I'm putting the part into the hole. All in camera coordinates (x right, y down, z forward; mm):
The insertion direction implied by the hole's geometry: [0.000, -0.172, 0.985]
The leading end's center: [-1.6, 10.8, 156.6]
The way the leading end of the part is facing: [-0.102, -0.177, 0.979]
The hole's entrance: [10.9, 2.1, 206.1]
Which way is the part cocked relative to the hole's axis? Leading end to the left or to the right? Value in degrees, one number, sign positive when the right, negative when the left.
-6

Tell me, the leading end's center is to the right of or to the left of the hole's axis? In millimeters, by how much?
Left, 13 mm

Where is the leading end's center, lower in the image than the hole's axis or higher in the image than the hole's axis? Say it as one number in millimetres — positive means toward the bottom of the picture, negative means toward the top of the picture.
0
